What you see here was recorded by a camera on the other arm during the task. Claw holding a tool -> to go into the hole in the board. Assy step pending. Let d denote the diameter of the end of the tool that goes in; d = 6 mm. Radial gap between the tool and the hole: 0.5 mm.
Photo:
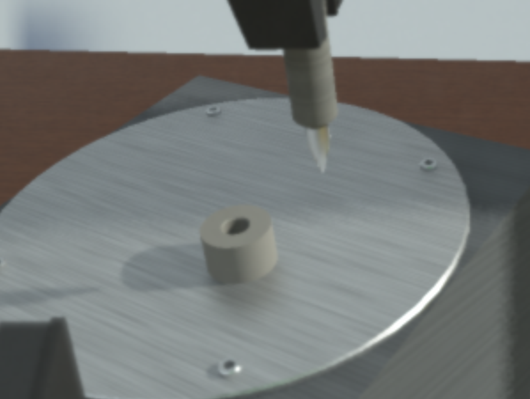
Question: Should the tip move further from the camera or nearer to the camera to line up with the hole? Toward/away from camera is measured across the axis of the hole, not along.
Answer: Further

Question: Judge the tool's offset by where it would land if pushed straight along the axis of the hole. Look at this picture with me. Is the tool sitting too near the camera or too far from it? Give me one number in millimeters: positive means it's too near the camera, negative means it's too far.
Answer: +11 mm

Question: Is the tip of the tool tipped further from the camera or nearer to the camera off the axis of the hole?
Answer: Further
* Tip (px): [322, 171]
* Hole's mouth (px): [235, 225]
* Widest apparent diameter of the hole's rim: 27 px
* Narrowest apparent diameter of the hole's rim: 15 px
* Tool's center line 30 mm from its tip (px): [308, 67]
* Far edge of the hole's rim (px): [234, 218]
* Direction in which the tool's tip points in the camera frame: [0.11, 0.86, 0.50]
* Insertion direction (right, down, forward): [0.12, 0.89, 0.43]
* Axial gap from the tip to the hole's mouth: 19 mm
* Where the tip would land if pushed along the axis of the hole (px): [330, 233]
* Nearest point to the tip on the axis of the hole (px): [224, 165]
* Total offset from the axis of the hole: 26 mm
